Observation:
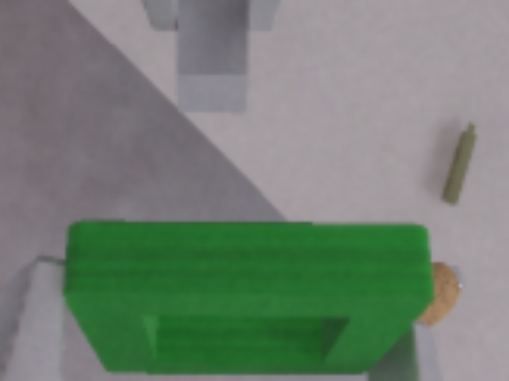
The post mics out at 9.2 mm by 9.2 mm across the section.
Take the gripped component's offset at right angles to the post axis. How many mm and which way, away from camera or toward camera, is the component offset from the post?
3.0 mm toward the camera.

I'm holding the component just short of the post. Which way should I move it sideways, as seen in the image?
Left.

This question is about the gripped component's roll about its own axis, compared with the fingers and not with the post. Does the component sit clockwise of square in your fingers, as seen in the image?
No
